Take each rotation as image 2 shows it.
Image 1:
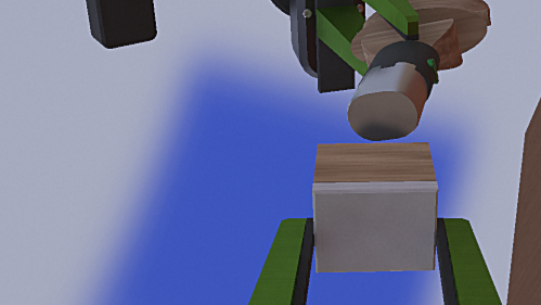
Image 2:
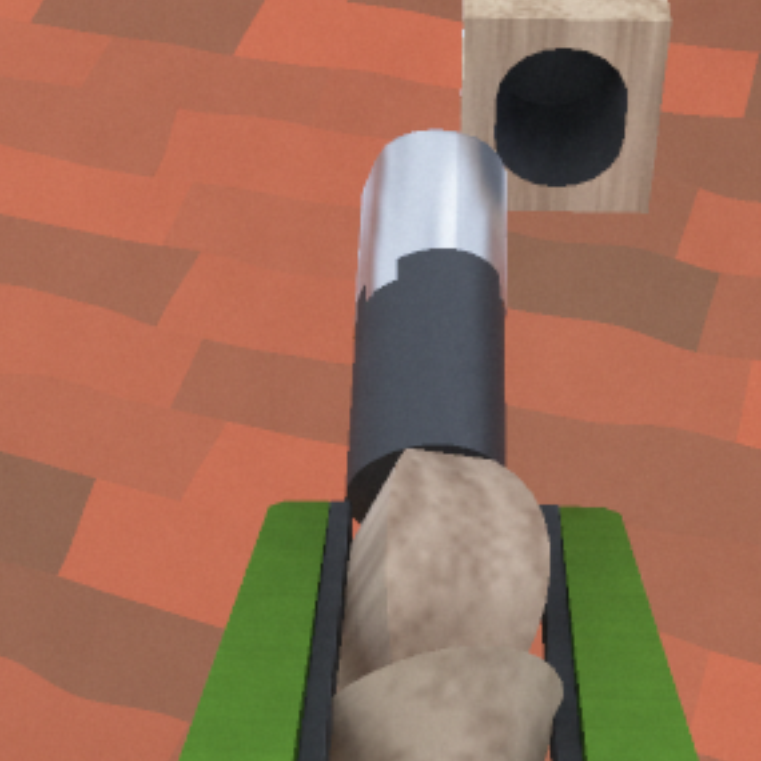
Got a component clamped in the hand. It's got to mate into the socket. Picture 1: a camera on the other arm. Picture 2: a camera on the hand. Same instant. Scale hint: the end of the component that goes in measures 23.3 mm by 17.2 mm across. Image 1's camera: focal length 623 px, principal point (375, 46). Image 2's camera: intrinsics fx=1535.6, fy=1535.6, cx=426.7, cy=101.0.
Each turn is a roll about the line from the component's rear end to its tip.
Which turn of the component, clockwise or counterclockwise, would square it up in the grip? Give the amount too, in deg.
Counterclockwise, 15 degrees
